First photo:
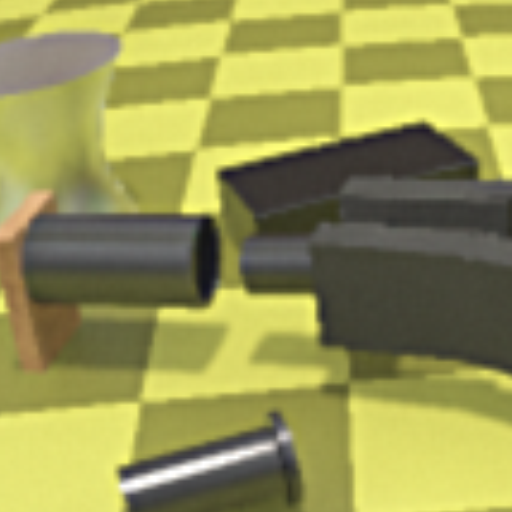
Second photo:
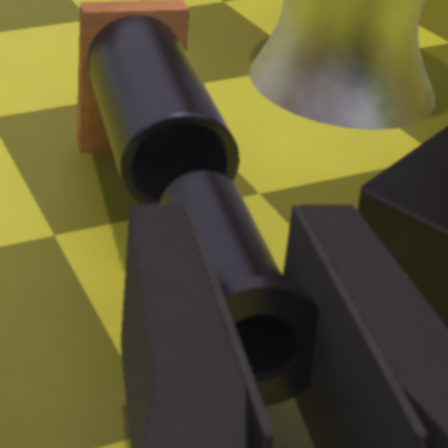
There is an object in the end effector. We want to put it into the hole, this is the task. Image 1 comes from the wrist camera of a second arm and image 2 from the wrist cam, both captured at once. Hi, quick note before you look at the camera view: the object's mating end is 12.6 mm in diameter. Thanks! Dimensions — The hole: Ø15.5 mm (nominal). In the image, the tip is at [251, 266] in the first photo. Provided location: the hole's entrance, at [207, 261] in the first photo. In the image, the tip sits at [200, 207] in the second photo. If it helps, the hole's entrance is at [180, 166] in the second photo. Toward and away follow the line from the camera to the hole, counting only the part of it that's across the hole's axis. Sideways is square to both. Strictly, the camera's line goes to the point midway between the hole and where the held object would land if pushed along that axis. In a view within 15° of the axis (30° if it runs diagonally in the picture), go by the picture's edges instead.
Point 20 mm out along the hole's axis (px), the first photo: [302, 264]
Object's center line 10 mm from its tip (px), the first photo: [298, 265]
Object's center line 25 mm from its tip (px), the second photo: [248, 322]
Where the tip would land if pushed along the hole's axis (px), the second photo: [185, 173]
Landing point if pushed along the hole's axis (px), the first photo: [210, 264]
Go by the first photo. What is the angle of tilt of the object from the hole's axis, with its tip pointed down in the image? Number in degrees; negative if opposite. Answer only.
2
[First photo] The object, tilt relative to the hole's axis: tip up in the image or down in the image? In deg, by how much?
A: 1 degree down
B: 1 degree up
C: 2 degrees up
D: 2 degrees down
D
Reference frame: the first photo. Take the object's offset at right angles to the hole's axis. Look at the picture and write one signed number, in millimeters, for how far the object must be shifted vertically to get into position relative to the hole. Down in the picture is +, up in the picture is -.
-0.6 mm
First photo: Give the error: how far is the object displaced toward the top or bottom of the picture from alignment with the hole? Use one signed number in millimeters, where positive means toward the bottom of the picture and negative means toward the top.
+0.6 mm
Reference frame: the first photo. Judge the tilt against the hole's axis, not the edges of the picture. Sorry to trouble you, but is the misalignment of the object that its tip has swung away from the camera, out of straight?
Yes
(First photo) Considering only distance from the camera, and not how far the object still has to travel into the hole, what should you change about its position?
Move it closer to the camera
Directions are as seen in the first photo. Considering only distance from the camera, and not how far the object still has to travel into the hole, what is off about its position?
It is too far from the camera
